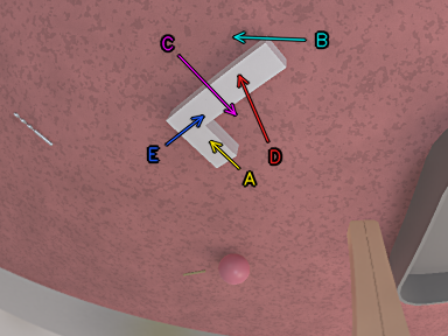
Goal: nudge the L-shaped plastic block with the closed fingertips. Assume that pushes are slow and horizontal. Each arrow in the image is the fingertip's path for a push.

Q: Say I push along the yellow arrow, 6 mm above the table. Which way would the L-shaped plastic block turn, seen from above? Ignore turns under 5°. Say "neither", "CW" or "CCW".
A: CW
